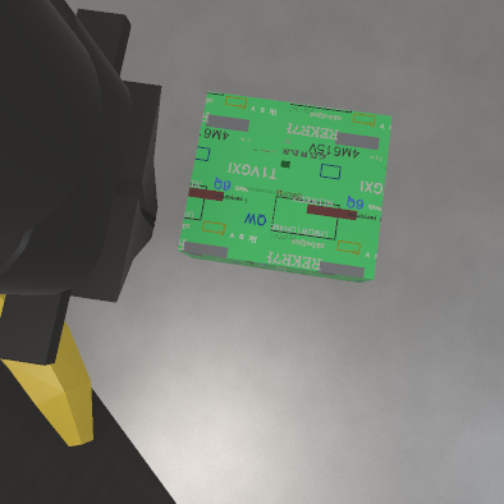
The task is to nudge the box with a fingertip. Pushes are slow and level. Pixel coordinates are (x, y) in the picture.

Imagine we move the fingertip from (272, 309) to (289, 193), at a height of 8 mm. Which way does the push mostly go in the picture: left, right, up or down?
up

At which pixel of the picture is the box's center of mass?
(287, 191)

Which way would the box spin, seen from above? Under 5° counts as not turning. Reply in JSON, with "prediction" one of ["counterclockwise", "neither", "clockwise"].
{"prediction": "neither"}
